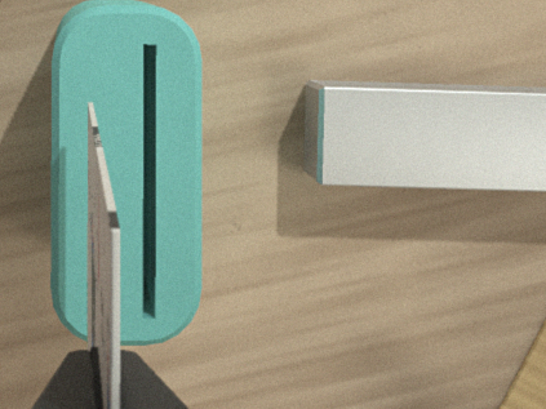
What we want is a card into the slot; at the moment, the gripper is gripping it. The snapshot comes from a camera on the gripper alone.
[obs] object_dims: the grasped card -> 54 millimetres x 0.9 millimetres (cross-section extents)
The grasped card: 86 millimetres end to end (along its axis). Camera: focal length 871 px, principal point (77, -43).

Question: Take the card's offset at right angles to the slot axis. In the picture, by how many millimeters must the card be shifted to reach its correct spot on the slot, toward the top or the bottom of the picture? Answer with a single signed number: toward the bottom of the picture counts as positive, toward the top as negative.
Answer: -10 mm

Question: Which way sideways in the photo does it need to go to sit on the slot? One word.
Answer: right
